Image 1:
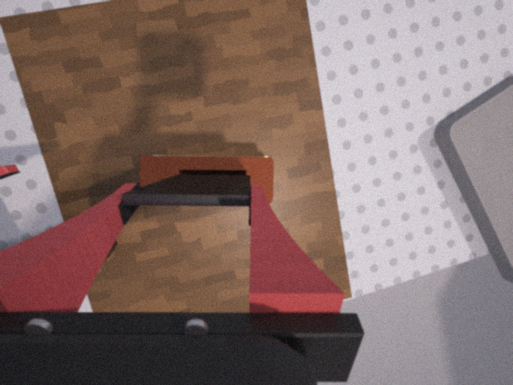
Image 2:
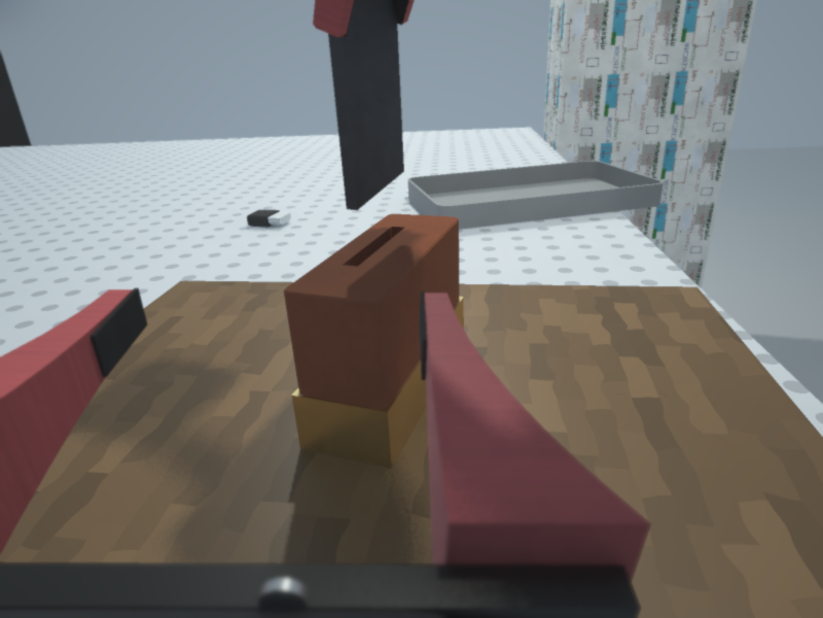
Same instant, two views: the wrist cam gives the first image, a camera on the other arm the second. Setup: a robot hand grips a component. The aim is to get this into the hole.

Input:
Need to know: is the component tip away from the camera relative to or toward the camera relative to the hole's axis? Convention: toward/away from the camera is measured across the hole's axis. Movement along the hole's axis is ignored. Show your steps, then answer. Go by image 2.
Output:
Tip at (377, 189), hole at (376, 244)
Gap along the axis ≈ 25.3 mm
Pushed straight in, it lands at (381, 243)
Its miss has a component of 1.0 px away from the camera
Scale that way ≈ 0.67 px/mm
Offset = 1.0 / 0.67 = 1.5 mm
=> away
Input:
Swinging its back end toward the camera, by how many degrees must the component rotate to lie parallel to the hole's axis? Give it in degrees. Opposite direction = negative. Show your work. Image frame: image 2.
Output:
If it were straight, the component would be seen about 77° from end-on
It's seen about 72° from end-on
Its back end leans 77 - 72 = 5° toward the camera, so its tip points away from the camera
=> -5
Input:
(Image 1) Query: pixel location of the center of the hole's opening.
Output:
(213, 174)
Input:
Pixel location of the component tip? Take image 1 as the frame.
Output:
(214, 178)
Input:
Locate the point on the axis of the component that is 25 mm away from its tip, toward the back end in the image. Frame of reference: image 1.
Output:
(208, 182)
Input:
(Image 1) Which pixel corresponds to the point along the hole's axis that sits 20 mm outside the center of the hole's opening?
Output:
(211, 175)
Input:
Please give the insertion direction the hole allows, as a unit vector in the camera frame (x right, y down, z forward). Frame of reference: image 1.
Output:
[-0.10, -0.13, 0.99]
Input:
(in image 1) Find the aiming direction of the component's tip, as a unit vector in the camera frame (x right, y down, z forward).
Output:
[-0.01, -0.17, 0.99]
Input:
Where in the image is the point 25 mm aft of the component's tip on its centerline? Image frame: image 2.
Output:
(373, 132)
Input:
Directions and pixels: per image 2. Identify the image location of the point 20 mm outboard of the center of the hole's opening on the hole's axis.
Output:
(373, 201)
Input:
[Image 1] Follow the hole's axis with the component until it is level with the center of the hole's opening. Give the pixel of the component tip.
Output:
(215, 175)
